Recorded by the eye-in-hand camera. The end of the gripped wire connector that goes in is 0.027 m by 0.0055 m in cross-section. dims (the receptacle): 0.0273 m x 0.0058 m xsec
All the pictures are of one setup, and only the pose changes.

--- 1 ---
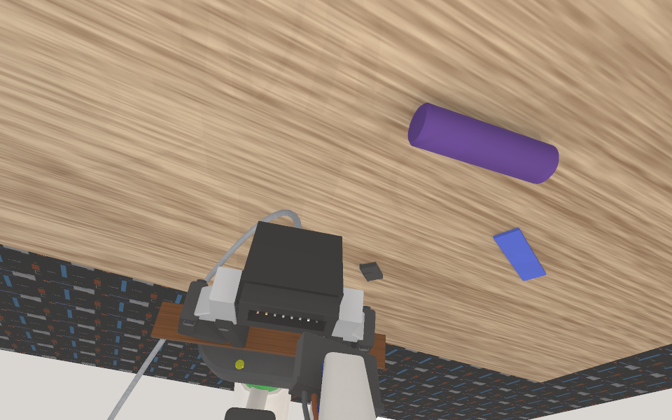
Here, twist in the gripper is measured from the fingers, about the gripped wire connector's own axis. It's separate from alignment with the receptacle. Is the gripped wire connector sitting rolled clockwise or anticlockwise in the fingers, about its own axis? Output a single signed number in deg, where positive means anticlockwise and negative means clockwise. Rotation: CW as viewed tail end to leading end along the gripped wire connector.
-14

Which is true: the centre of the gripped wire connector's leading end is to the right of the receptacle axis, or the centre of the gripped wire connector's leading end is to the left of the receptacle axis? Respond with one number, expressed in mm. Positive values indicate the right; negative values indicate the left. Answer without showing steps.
+17.8

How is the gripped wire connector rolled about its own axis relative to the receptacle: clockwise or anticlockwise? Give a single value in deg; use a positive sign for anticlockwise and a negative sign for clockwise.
-14

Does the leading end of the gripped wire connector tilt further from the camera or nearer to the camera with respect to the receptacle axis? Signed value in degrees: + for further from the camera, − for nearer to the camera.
+4
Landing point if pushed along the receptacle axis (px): (337, 328)
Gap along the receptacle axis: 8.0 mm

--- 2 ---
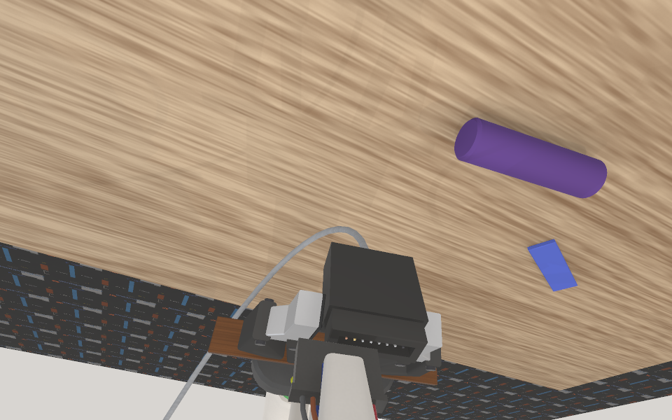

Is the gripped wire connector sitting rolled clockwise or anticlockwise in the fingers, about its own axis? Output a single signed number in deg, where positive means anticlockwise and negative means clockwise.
0

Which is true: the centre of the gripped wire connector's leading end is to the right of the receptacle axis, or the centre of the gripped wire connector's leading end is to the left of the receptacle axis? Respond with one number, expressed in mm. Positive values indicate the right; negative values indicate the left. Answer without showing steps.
-13.3

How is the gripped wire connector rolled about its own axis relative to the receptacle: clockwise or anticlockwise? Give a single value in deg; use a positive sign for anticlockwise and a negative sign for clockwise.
0

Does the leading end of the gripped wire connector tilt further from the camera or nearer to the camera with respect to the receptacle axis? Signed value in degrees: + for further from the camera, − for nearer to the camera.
+6
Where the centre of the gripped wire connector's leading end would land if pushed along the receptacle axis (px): (336, 340)
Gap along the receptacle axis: 3.0 mm

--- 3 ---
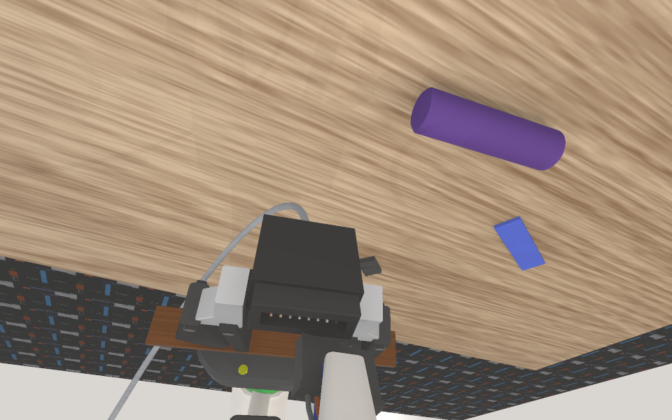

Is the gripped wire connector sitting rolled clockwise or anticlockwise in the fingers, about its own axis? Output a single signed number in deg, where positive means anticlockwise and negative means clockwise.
-16

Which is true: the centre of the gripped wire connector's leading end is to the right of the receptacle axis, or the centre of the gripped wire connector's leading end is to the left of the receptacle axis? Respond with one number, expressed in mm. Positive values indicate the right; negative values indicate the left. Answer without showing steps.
+10.0

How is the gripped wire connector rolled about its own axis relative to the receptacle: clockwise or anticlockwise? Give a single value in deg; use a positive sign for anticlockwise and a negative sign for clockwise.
-16

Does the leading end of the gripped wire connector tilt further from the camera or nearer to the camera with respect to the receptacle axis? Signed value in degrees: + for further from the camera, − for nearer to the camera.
+2
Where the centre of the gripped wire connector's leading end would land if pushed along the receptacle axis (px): (335, 346)
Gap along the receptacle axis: 0.3 mm

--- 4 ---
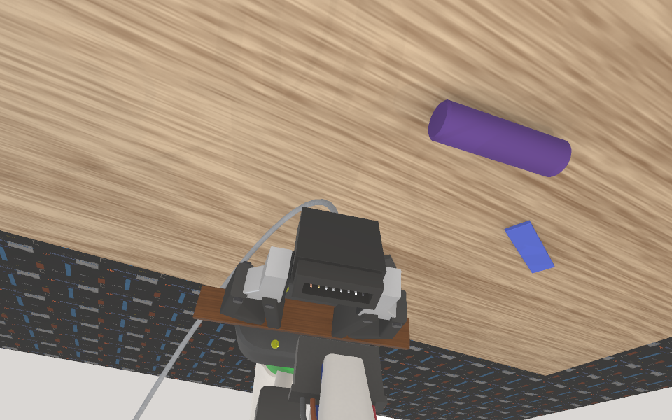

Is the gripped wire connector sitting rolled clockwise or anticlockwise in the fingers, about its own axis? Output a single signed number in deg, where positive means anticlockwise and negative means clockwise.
0

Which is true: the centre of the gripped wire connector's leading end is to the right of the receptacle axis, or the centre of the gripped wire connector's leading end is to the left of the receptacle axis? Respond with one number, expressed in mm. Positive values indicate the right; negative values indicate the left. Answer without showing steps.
0.0

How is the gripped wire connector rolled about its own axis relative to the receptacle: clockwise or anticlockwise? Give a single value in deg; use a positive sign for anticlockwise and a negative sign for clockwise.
0

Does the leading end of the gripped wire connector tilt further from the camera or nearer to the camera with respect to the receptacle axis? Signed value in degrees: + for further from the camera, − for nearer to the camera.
0
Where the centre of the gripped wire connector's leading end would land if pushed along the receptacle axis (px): (337, 293)
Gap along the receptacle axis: 22.8 mm

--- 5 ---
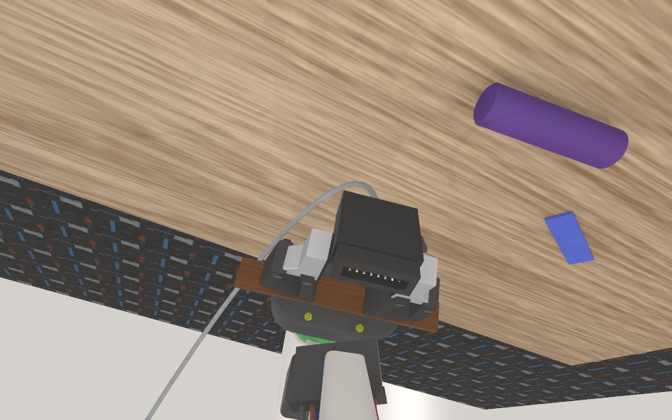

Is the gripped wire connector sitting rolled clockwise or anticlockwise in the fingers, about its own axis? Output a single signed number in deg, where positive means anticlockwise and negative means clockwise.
+24

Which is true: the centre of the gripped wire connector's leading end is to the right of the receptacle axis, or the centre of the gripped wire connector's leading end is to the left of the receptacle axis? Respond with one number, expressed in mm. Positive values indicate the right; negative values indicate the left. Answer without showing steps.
-12.0

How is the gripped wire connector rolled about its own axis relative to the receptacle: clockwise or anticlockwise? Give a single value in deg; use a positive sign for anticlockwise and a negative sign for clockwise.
+24

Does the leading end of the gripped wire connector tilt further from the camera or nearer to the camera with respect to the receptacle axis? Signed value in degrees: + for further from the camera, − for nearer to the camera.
+5
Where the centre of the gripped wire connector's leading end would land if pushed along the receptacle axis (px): (344, 275)
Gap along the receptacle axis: 31.1 mm

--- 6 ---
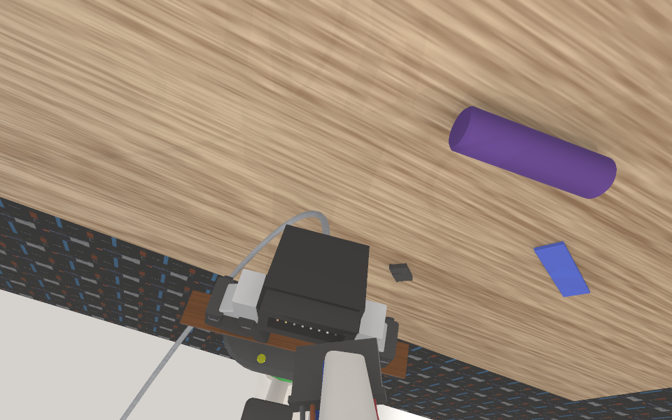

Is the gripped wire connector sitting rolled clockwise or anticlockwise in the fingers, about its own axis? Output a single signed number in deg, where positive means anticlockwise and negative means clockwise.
+24

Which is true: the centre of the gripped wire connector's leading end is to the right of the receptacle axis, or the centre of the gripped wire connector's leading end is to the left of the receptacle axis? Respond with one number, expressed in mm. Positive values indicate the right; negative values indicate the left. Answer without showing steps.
+11.5

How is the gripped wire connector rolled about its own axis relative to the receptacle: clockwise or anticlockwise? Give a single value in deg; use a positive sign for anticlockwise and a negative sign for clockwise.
+24

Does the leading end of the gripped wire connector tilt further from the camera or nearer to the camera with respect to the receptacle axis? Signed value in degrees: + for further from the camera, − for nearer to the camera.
+3
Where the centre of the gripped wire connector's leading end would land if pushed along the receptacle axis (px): (338, 336)
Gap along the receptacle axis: 3.9 mm

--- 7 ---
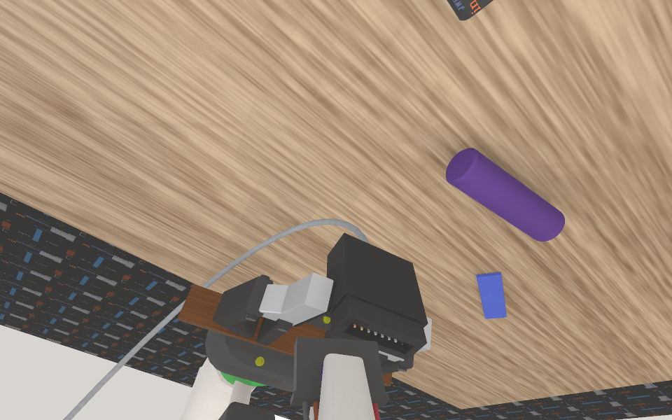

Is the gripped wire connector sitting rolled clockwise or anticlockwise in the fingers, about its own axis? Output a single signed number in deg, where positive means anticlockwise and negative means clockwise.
0

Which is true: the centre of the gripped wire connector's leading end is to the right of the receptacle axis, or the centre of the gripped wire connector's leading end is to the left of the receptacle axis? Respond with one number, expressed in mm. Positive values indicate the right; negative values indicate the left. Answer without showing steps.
-15.2

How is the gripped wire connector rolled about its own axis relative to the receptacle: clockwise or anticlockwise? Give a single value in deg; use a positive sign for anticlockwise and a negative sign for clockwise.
+16

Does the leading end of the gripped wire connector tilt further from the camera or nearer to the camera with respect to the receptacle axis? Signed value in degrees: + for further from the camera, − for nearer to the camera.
-7
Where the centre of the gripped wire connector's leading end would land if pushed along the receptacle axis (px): (336, 322)
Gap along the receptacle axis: 8.1 mm

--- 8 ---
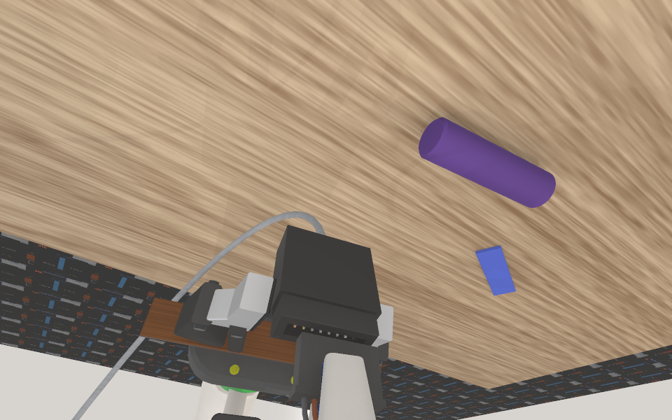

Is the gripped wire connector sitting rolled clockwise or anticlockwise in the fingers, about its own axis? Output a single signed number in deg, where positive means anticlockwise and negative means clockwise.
-9

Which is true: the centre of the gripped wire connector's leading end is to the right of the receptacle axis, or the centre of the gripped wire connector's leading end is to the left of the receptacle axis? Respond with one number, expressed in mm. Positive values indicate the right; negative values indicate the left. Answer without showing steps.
+4.2

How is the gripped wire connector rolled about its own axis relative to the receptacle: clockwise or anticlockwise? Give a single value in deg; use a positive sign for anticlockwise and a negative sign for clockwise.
0

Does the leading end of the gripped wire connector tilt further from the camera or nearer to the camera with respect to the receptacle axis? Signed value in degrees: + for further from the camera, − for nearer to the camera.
-6
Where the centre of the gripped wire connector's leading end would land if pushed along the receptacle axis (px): (337, 340)
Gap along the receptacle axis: 1.0 mm
